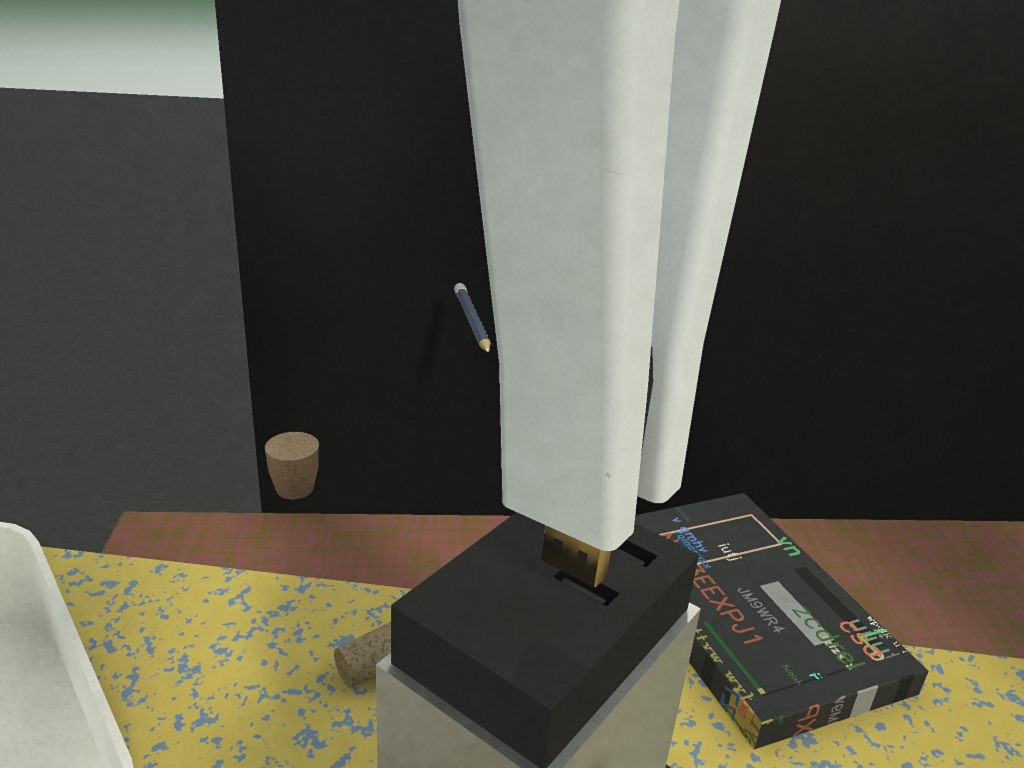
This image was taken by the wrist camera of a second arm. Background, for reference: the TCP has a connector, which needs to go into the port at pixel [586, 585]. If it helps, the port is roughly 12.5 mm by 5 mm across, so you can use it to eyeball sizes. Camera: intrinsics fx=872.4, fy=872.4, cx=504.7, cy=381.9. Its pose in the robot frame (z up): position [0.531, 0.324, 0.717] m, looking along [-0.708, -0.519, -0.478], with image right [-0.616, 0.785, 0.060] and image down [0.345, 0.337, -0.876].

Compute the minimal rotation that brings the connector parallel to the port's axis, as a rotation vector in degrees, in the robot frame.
[-1, 2, 0]

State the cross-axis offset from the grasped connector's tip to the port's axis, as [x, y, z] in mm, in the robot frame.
[-6.3, -0.3, 0.0]

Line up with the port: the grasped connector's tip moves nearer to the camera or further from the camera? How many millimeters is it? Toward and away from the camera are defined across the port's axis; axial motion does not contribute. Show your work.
Tip at [573, 568], port at [586, 585]
Gap along the axis ≈ 8.4 mm
Pushed straight in, it lands at [569, 602]
Its miss has a component of 20.0 px nearer to the camera
Scale that way ≈ 3.51 px/mm
Offset = 20.0 / 3.51 = 5.7 mm
=> Further, 5.7 mm

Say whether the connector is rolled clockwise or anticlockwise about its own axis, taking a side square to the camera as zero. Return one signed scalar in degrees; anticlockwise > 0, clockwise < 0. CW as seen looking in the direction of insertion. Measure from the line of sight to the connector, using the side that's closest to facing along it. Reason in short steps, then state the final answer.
Across its tip, its midline runs from [547, 555] to [601, 582]
Square to the camera, that would run from [541, 563] to [605, 573]
So it's rolled about 28° clockwise
=> -28

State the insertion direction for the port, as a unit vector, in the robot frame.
[0.00, 0.00, -1.00]

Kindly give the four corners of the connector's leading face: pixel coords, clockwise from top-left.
[540, 560], [553, 549], [607, 576], [594, 588]

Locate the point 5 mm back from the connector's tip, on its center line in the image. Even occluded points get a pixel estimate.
[576, 547]

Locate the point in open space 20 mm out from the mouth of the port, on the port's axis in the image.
[597, 502]

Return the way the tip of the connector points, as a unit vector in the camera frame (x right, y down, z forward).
[-0.07, 0.89, 0.44]

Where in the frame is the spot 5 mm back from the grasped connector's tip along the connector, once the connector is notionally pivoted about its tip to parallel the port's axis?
[576, 547]
